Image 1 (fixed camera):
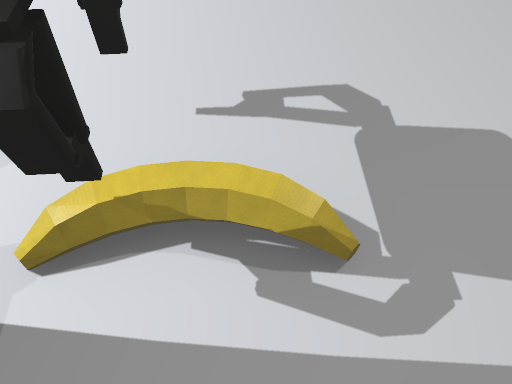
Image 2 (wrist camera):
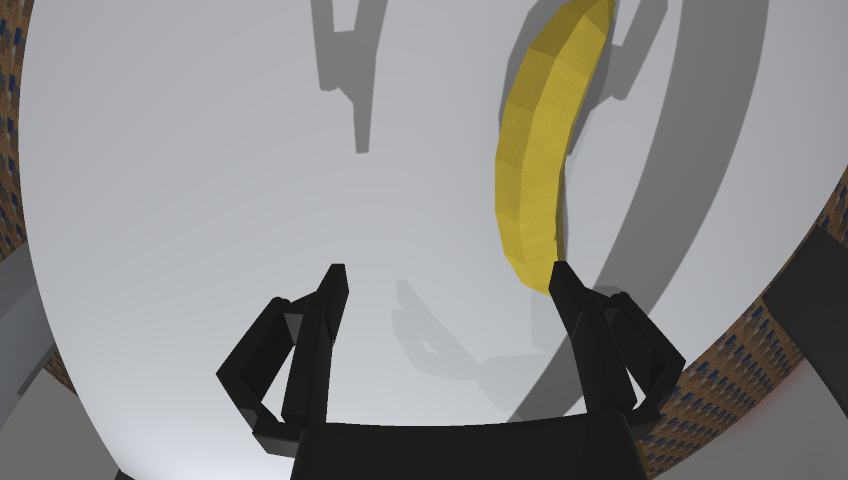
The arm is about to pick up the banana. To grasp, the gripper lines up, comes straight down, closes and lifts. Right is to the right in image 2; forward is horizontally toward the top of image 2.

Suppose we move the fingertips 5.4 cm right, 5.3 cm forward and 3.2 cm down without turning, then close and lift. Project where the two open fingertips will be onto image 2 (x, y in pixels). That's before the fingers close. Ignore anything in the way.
(468, 140) and (641, 150)

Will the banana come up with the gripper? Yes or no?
Yes

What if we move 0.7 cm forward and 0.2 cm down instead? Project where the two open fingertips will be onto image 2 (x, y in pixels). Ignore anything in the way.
(345, 262) and (553, 260)
